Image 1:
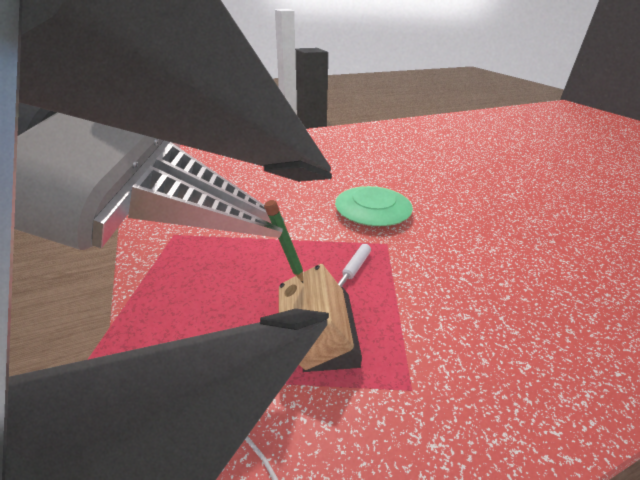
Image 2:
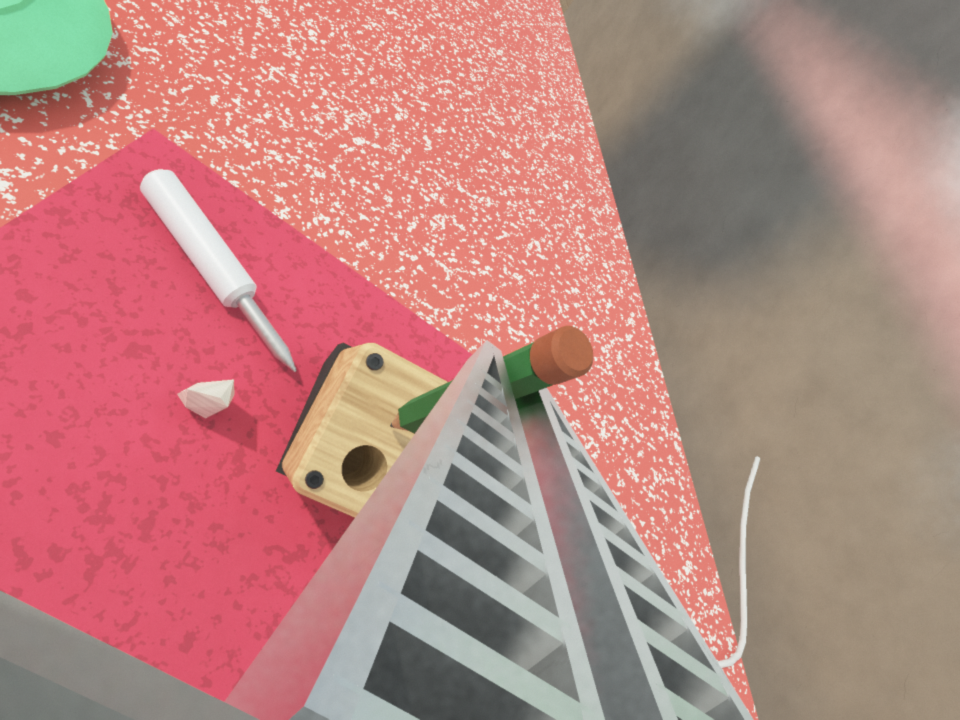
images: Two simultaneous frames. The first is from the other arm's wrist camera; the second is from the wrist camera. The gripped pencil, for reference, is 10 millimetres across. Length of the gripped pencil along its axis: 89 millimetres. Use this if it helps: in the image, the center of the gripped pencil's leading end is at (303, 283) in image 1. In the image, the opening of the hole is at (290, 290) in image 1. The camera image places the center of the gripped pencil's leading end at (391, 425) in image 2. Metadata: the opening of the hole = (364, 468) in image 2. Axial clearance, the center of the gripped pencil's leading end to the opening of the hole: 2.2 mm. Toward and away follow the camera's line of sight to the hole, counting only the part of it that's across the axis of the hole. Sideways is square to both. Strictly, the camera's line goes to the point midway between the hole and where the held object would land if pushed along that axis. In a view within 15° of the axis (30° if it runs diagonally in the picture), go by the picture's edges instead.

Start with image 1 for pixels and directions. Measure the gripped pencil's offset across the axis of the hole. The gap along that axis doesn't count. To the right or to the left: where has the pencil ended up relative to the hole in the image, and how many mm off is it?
To the right, 12.9 mm

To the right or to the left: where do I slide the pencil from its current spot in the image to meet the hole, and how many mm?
To the left, 12.9 mm

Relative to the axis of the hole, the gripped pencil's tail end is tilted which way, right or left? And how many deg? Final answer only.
Right, 12.9 degrees

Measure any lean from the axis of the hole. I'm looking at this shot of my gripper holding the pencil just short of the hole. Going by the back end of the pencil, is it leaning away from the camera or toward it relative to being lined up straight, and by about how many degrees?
Toward the camera, 9.0°
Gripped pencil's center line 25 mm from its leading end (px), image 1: (294, 263)
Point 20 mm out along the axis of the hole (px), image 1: (278, 277)
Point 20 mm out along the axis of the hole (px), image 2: (379, 477)
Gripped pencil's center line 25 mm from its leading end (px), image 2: (427, 411)
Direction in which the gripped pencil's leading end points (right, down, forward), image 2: [-0.50, 0.25, 0.83]
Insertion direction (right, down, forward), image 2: [-0.37, 0.03, 0.93]
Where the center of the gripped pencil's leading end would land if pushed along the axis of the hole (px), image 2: (389, 425)
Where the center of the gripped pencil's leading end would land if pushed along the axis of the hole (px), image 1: (304, 284)
